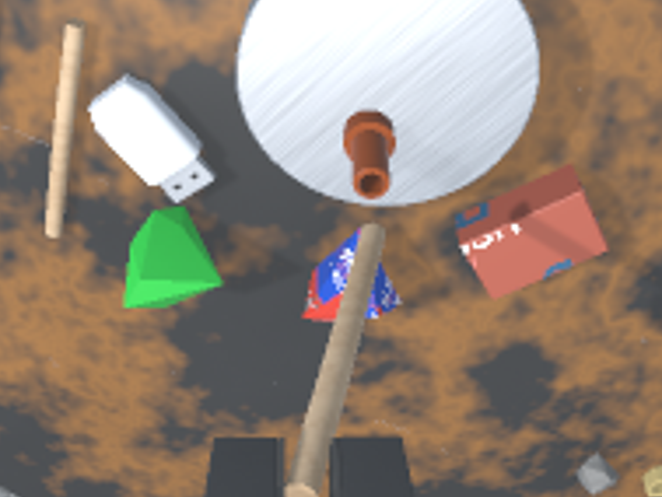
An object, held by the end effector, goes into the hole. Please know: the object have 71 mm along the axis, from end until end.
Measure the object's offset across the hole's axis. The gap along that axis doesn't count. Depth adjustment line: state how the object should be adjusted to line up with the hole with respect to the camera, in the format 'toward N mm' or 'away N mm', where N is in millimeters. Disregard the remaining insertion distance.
toward 6.1 mm
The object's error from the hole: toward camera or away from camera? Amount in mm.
Away from camera, 6.1 mm.
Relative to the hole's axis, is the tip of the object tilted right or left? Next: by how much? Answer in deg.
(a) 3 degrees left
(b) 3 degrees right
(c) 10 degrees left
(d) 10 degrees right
d
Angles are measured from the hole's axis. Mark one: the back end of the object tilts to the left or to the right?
left
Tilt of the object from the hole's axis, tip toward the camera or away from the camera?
away
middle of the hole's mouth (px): (371, 184)
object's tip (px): (373, 233)
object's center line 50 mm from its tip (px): (327, 399)
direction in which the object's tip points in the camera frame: [0.24, -0.51, 0.82]
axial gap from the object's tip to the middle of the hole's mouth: 9.6 mm
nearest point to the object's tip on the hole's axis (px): (373, 210)
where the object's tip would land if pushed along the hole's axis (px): (371, 207)
